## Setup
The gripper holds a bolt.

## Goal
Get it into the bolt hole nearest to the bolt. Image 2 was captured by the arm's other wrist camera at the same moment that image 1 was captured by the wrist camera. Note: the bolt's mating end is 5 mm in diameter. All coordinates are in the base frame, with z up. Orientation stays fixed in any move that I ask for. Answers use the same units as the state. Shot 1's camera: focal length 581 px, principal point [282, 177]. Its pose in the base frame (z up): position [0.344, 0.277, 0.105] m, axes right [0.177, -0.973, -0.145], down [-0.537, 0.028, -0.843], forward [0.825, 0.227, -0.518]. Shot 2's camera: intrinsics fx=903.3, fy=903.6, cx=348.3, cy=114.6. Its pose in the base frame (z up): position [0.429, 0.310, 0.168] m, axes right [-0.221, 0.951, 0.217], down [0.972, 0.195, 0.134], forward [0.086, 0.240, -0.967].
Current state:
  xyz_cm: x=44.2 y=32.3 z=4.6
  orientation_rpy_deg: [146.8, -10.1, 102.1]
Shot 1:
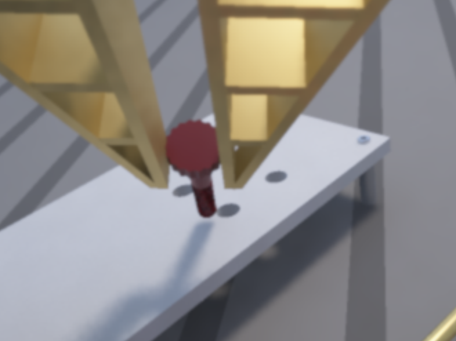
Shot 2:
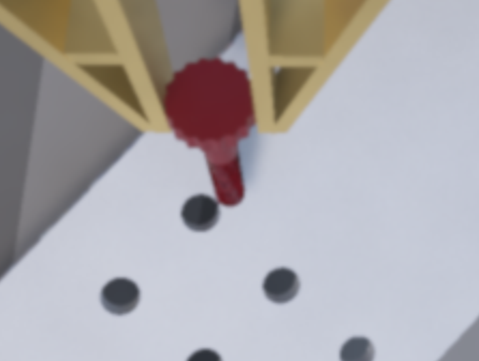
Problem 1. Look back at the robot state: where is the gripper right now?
x=44.2 y=32.3 z=4.6
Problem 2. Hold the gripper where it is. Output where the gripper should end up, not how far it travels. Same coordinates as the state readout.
x=44.2 y=32.3 z=4.6
